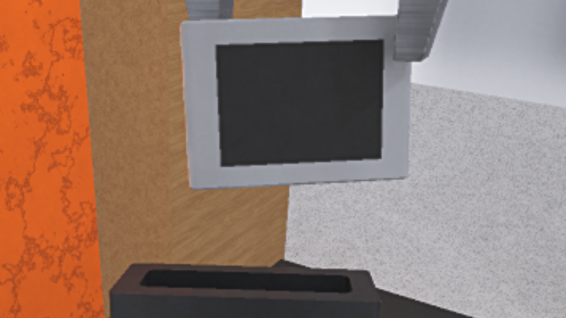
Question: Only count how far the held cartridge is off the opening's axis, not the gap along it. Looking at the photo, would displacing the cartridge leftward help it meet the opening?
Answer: Yes
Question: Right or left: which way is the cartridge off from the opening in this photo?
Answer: It's off to the right.
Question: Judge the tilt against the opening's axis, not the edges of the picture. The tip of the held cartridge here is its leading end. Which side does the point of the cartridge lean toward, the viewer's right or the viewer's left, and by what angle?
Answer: The viewer's right, 3°
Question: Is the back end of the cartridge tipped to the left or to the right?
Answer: left
